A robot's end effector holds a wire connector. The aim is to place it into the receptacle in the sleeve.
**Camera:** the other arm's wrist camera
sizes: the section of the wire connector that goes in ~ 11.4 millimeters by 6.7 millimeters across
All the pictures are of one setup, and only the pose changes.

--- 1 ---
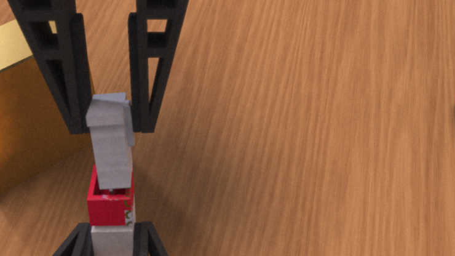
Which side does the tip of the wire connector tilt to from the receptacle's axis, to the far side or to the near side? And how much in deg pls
near side, 4.2 degrees
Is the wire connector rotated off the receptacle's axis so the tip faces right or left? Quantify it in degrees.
right, 2.7 degrees
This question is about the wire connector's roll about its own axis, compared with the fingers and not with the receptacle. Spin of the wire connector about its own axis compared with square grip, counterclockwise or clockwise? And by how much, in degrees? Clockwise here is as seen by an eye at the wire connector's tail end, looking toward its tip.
clockwise, 0.1 degrees
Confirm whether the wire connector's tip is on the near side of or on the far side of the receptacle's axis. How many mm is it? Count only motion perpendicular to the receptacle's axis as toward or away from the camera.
near side, 1.7 mm
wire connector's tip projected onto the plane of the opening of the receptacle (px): (117, 183)
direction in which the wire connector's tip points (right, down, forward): [0.07, 0.86, 0.51]

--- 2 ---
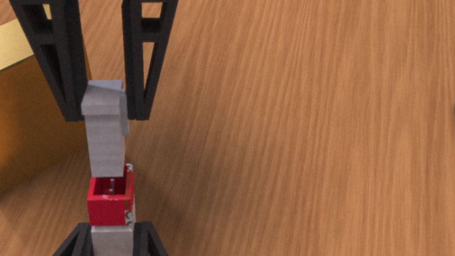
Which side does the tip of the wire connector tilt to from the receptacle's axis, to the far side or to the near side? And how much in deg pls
0.0 degrees
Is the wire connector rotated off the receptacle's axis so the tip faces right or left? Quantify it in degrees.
0.0 degrees
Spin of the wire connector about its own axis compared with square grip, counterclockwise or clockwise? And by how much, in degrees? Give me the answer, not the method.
0.0 degrees
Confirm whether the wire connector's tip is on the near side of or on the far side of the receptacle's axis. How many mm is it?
0.0 mm
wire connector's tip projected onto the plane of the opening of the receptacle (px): (111, 179)
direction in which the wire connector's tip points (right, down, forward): [0.01, 0.82, 0.57]
